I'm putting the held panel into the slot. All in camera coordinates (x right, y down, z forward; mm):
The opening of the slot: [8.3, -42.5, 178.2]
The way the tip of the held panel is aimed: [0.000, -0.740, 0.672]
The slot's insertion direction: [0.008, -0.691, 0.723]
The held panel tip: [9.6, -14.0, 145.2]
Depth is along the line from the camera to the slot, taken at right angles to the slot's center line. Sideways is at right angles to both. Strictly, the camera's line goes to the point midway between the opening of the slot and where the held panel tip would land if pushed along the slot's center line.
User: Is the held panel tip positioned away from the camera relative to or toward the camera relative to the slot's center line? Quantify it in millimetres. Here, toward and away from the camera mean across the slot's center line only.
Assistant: toward, 2.1 mm
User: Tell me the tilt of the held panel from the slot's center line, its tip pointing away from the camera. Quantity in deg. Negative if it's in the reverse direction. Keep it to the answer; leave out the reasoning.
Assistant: -4
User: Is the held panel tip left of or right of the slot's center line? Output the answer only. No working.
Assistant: right
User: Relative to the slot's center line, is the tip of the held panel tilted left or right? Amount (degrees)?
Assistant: 0°
